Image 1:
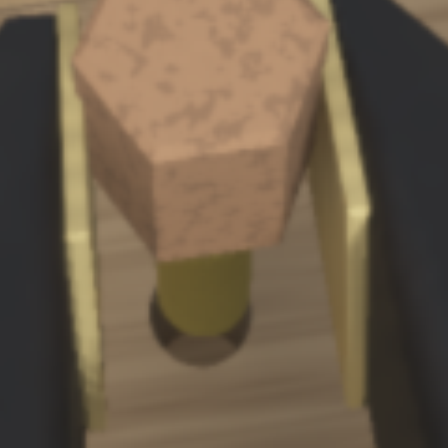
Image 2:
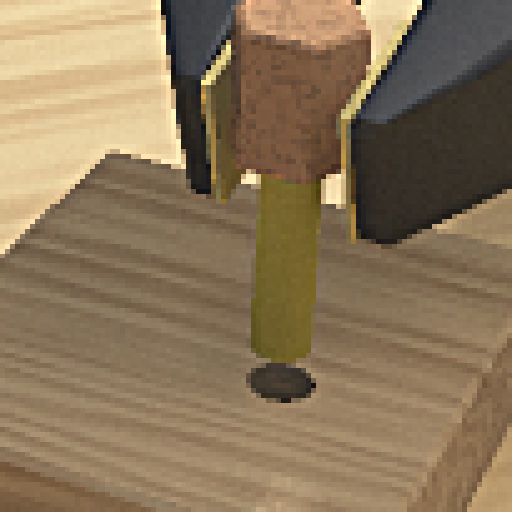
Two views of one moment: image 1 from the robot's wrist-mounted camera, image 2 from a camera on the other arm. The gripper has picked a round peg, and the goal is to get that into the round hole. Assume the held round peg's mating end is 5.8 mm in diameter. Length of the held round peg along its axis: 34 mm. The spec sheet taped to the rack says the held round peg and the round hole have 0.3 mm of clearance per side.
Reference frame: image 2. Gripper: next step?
It's lined up and straight, so guide it straight in.
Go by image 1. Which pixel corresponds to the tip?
(203, 286)
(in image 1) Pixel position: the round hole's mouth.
(200, 312)
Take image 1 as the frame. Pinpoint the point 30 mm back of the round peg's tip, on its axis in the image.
(201, 75)
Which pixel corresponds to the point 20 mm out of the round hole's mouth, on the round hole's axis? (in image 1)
(198, 187)
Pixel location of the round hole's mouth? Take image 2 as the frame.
(280, 382)
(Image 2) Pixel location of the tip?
(280, 345)
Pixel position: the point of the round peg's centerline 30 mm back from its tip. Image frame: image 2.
(299, 60)
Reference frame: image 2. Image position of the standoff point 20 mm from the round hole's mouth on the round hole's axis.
(293, 199)
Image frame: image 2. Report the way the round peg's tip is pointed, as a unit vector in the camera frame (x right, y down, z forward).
[0.00, 0.91, 0.41]
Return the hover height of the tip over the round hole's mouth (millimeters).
4.1 mm
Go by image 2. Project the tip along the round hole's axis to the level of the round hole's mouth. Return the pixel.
(278, 381)
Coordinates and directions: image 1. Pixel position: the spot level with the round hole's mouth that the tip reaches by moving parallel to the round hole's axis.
(203, 309)
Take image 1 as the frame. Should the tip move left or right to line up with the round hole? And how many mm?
Left, 0.2 mm
